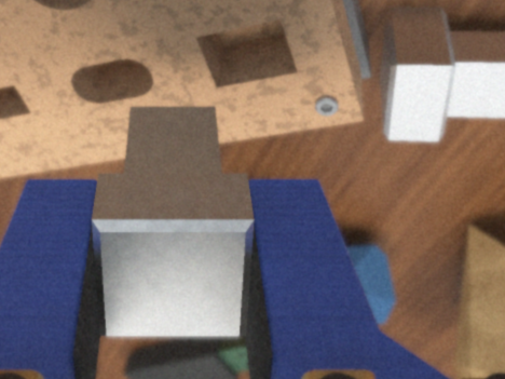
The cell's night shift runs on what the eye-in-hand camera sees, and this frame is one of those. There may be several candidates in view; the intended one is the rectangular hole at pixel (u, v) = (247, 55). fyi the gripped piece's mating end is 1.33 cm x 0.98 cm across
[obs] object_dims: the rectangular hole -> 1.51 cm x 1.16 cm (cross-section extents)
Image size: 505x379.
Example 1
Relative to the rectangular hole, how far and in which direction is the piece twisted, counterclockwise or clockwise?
It's twisted 19° clockwise.

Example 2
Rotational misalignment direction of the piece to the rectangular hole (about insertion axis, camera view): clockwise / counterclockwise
clockwise

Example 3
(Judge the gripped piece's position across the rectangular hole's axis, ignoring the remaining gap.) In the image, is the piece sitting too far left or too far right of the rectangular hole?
Left

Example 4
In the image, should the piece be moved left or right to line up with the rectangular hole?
Right

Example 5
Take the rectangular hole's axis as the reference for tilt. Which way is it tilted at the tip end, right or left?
left

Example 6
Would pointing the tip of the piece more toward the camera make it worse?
No

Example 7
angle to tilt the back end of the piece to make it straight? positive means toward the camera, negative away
-13°

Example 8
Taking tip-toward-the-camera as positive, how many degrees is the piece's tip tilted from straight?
-13 degrees

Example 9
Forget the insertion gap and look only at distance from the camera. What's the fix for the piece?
Move it toward the camera.

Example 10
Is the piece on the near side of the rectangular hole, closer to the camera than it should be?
No

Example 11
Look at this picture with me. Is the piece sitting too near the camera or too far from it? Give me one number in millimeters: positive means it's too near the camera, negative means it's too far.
-2.9 mm
